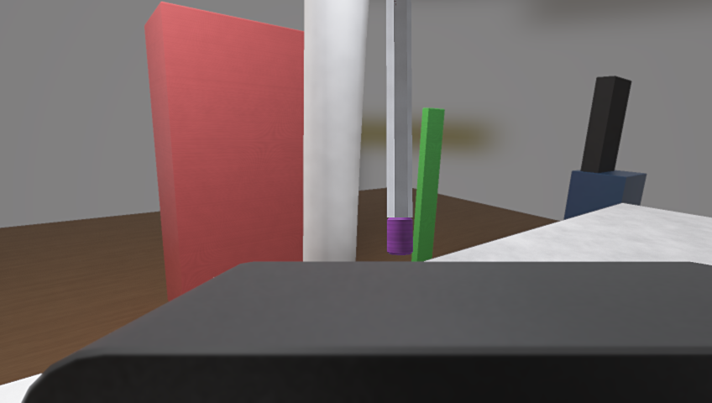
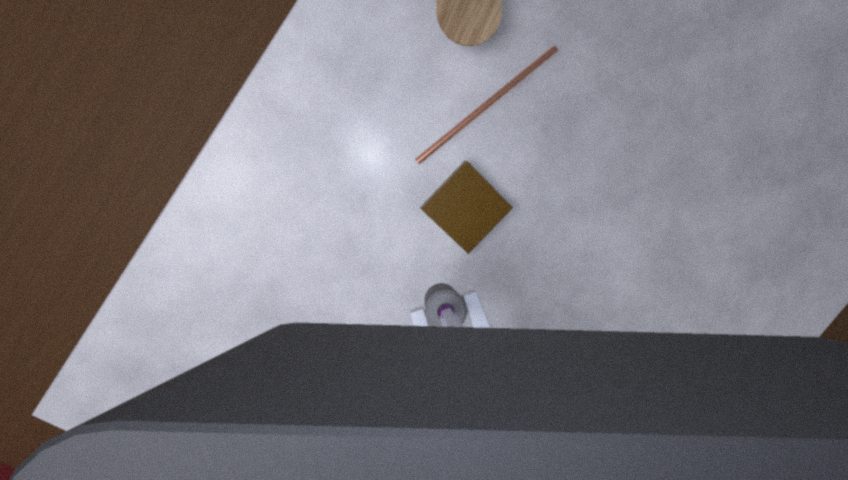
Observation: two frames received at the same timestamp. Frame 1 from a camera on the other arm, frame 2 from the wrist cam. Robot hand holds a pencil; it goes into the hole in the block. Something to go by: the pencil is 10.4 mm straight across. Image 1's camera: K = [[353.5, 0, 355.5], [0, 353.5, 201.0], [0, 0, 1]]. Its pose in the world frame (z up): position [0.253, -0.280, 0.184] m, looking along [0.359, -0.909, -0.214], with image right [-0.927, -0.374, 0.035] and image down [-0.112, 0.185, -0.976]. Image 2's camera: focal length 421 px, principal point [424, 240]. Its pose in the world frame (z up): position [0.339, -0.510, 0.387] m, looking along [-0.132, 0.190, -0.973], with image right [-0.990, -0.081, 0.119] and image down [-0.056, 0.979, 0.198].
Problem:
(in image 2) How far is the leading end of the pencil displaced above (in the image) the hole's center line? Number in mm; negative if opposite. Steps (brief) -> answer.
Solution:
Leading end at [446, 313], hole at [446, 311]
Gap along the axis ≈ 5.3 mm
Pushed straight in, it lands at [446, 311]
Its miss has a component of 0.0 px toward the bottom of the picture
Scale that way ≈ 1.52 px/mm
Offset = 0.0 / 1.52 = 0.0 mm
So: 0.0
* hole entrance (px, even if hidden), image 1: [399, 267]
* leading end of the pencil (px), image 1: [399, 253]
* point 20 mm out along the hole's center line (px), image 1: [399, 217]
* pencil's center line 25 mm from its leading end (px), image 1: [399, 192]
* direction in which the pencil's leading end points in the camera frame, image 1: [0.00, 1.00, -0.04]
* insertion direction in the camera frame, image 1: [0.00, 1.00, -0.04]
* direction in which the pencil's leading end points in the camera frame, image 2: [-0.01, 0.03, 1.00]
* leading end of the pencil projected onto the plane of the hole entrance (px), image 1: [400, 267]
